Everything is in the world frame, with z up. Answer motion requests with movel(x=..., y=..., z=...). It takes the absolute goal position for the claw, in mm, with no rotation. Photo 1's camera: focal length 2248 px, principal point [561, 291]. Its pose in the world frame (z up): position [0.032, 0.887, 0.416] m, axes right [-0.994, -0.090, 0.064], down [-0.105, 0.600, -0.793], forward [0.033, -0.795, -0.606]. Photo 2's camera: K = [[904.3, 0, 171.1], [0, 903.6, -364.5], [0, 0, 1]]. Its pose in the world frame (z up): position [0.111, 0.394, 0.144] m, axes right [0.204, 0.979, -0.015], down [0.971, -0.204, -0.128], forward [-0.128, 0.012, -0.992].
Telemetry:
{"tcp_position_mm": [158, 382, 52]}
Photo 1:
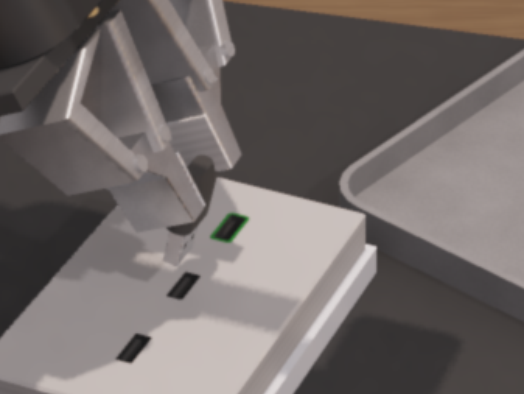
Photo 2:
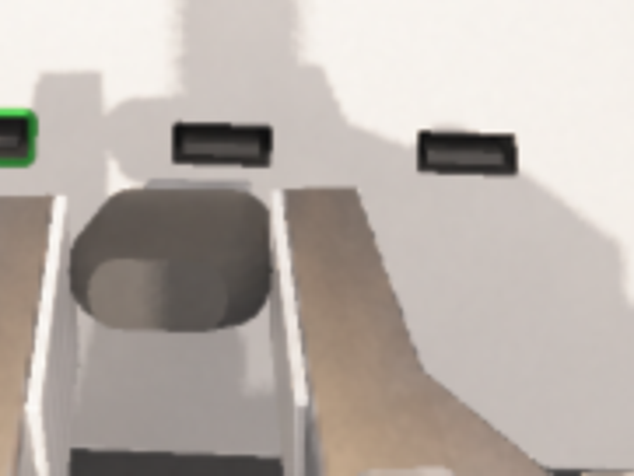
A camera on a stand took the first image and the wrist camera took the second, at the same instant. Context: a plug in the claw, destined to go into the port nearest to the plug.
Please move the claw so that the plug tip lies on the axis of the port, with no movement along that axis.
movel(x=156, y=386, z=52)
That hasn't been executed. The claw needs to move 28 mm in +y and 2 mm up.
movel(x=158, y=410, z=54)
